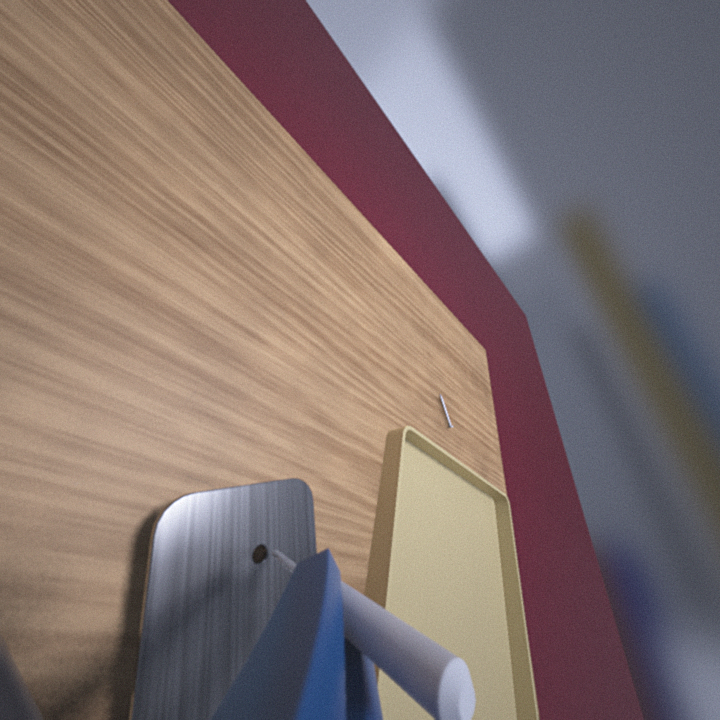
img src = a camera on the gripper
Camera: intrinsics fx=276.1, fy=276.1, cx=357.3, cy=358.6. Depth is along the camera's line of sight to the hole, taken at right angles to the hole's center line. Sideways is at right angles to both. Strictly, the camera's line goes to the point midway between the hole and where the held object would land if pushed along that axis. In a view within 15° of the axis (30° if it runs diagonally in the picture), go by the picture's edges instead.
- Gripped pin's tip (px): (272,551)
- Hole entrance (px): (260,554)
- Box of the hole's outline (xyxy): [253, 545, 267, 563]
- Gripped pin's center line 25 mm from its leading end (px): (303,575)
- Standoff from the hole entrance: 2.0 mm
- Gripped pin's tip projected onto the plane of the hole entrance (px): (269,550)
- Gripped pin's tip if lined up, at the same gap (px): (263,554)

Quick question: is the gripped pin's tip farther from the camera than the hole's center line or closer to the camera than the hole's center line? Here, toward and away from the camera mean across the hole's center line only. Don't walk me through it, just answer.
Farther

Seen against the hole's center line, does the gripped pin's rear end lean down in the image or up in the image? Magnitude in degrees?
9° down

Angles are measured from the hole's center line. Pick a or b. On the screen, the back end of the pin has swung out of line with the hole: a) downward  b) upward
a

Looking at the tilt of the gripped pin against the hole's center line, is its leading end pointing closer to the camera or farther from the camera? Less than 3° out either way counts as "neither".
Farther
